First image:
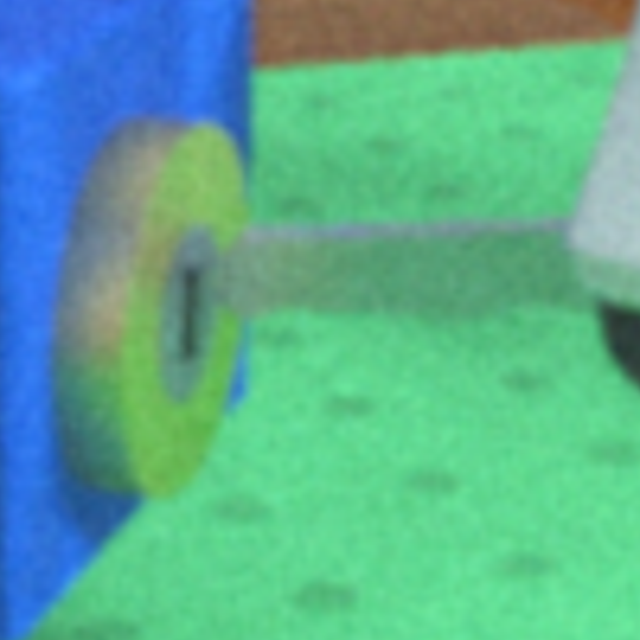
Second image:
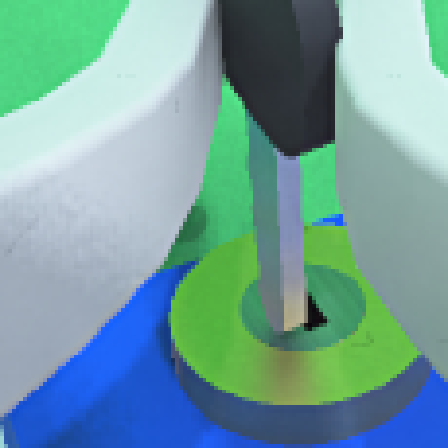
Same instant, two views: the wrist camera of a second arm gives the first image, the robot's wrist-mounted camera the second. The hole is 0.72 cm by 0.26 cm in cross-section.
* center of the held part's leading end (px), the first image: (209, 280)
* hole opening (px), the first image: (189, 313)
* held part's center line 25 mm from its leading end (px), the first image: (551, 271)
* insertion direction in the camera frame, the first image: [-0.97, -0.15, 0.20]
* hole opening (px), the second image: (303, 305)
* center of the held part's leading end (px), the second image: (281, 321)
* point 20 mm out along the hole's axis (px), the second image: (296, 142)
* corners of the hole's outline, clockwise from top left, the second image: (276, 288), (299, 280), (330, 323), (306, 332)
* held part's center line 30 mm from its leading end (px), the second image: (268, 94)
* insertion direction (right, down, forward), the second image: [0.01, 0.87, 0.49]
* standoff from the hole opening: 0.4 mm
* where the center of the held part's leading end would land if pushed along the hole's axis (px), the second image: (281, 324)
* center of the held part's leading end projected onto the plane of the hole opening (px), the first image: (204, 280)
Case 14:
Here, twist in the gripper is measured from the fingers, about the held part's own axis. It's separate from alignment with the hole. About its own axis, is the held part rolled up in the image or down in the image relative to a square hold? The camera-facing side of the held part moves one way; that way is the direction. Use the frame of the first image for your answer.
down
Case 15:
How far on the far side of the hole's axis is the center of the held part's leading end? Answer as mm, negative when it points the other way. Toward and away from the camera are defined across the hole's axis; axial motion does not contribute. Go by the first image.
+2.3
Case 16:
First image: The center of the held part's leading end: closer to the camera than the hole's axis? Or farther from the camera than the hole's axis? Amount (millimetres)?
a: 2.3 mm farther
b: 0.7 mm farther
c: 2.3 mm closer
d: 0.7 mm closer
a
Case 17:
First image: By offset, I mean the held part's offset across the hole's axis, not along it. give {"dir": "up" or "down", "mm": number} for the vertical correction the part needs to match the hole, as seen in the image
{"dir": "down", "mm": 2.5}
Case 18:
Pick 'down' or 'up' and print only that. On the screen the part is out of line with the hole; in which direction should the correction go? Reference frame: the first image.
down
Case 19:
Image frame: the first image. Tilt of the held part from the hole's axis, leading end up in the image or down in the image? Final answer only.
down
